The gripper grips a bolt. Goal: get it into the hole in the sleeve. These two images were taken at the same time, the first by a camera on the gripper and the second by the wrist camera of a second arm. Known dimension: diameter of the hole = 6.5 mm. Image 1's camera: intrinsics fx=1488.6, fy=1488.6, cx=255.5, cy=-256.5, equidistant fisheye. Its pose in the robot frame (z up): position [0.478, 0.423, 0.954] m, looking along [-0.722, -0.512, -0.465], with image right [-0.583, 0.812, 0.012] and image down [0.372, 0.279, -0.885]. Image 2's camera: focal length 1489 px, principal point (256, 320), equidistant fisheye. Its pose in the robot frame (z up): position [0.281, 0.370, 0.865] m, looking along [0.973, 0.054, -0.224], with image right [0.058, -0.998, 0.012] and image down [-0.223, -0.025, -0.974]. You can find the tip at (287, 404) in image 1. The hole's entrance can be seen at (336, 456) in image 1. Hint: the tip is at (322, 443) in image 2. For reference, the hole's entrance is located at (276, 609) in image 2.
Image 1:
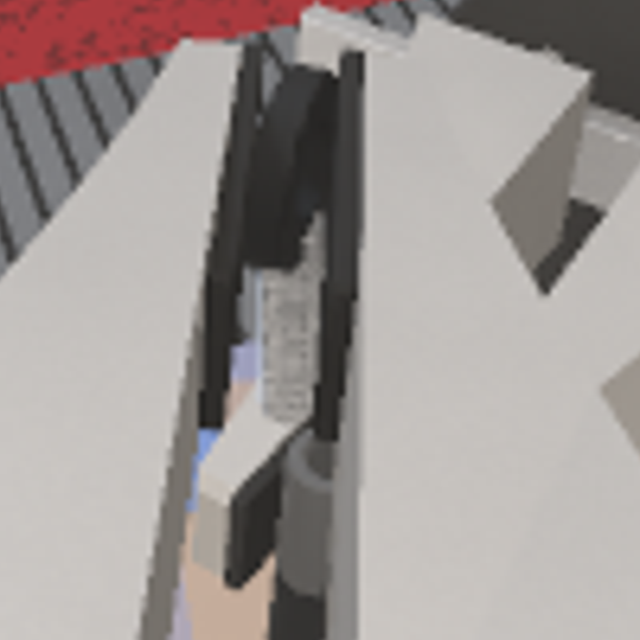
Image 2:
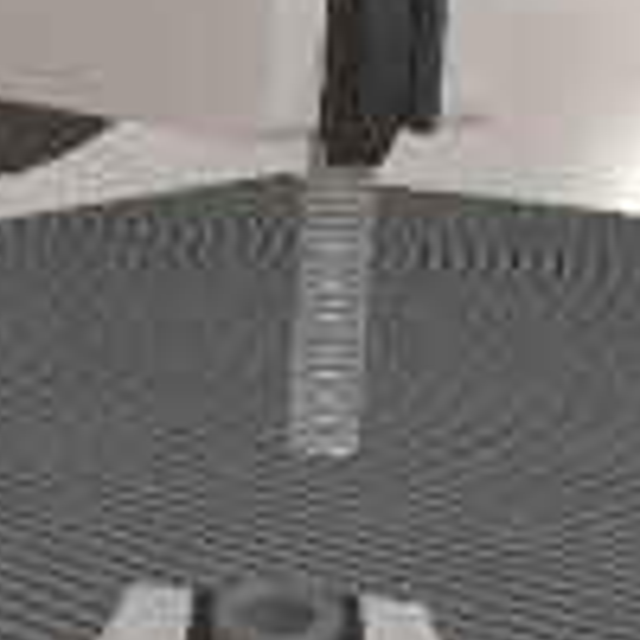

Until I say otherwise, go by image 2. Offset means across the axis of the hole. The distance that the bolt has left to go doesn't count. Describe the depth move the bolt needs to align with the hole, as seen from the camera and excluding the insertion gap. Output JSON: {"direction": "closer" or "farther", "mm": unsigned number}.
{"direction": "closer", "mm": 6.8}
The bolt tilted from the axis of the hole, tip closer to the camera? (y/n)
Yes
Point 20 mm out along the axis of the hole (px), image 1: (353, 328)
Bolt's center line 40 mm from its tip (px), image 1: (296, 105)
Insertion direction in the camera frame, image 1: [-0.06, 0.94, 0.35]
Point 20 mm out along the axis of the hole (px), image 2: (289, 387)
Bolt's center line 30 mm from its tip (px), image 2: (346, 82)
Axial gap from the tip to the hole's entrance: 12.2 mm
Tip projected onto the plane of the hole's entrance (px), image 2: (314, 570)
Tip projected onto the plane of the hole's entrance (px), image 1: (279, 480)
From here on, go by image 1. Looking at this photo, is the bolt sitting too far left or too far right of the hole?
It's sitting too far left.
